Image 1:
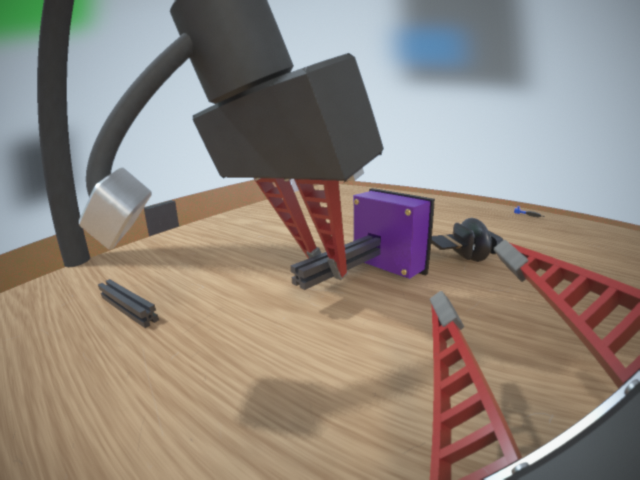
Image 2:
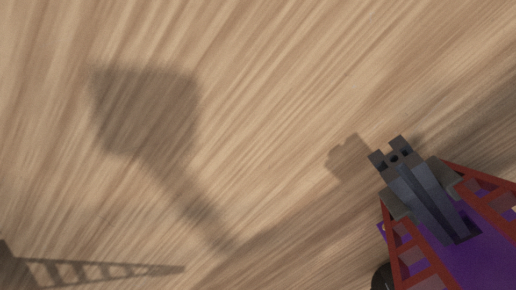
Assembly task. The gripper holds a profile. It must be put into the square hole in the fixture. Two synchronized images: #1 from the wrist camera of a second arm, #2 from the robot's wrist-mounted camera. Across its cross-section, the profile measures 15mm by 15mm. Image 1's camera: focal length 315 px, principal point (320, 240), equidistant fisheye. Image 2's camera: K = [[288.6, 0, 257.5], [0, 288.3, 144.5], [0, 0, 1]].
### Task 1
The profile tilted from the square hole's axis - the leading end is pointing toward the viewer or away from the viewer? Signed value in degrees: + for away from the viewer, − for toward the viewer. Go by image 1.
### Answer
0
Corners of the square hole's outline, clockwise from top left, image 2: (438, 222), (463, 209), (483, 232), (455, 245)
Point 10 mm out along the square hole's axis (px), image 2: (455, 221)
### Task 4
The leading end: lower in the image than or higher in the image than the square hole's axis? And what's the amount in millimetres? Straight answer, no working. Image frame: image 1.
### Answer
Lower, 2.4 mm
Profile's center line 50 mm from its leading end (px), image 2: (423, 196)
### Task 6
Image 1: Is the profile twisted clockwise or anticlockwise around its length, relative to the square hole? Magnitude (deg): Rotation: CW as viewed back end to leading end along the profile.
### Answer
Anticlockwise, 1 deg
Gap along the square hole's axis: 7.2 mm
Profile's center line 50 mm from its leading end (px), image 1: (335, 261)
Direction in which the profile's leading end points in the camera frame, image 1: [0.73, -0.26, 0.63]
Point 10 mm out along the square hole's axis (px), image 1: (367, 244)
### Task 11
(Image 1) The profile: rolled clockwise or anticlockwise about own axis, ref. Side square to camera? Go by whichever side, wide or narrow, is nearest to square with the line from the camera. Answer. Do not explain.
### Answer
Clockwise
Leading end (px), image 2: (448, 228)
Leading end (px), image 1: (373, 244)
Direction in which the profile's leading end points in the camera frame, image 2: [0.63, 0.47, 0.61]
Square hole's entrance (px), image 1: (374, 242)
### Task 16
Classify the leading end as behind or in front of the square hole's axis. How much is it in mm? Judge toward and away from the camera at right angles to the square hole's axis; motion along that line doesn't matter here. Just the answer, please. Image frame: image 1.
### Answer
In front, 4.9 mm
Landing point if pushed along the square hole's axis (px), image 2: (451, 232)
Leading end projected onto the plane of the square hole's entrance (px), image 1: (378, 242)
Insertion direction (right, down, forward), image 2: [0.63, 0.47, 0.61]
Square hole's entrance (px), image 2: (459, 227)
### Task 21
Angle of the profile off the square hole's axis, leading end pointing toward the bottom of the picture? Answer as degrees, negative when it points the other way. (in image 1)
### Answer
0
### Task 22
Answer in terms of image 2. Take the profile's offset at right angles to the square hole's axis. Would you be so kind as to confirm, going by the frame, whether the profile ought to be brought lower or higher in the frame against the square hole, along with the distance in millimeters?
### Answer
Higher, 1.9 mm
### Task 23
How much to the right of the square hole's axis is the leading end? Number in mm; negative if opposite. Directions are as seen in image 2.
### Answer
-5.1
